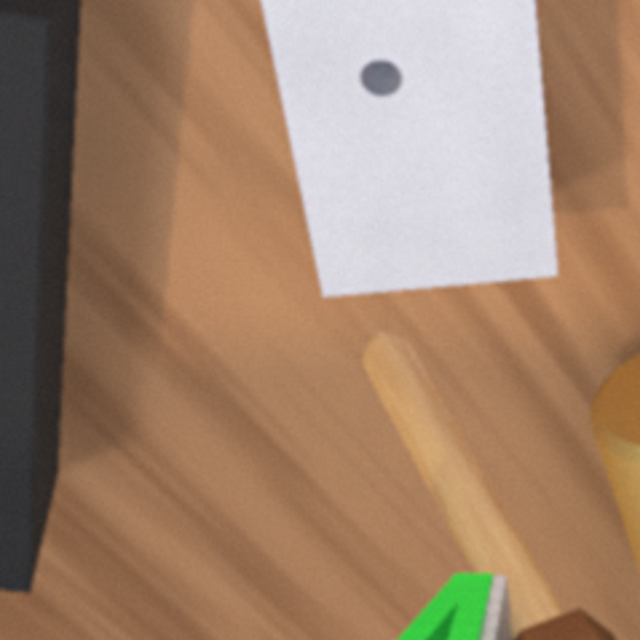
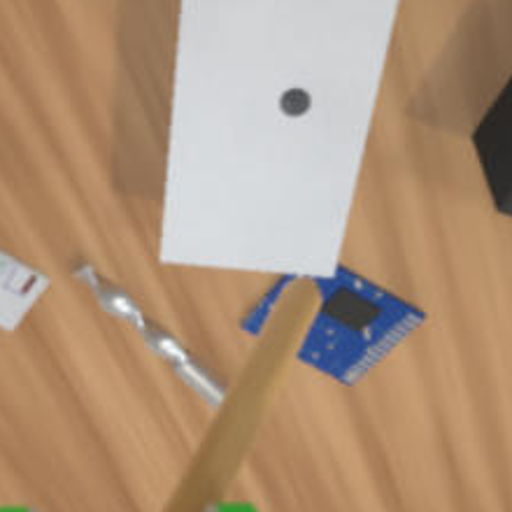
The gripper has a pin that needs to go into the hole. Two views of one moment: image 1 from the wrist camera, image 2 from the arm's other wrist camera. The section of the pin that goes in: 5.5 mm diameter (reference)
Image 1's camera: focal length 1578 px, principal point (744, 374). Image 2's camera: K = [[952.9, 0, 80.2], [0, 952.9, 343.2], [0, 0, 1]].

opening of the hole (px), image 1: (381, 78)
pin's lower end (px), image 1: (378, 340)
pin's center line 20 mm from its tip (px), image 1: (437, 446)
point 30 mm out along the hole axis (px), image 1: (379, 199)
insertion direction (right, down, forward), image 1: [-0.16, -0.65, 0.75]
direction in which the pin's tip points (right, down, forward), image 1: [-0.47, -0.57, 0.68]
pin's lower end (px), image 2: (308, 283)
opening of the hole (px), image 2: (295, 102)
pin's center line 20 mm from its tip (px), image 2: (262, 373)
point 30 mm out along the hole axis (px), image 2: (300, 189)
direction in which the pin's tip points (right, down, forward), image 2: [0.44, -0.60, 0.67]
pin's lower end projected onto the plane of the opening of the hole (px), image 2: (296, 96)
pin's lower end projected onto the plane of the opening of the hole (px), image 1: (382, 86)
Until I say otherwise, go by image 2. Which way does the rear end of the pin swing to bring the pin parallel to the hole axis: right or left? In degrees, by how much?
18° right
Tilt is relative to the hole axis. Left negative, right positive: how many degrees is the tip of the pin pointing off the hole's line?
18°
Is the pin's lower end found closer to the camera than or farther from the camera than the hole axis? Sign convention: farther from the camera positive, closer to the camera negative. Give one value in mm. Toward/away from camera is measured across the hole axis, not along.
-1
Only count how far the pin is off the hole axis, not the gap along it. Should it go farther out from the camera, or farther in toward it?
Farther out from the camera, 1 mm.
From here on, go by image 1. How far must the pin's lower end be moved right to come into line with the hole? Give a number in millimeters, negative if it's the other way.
0
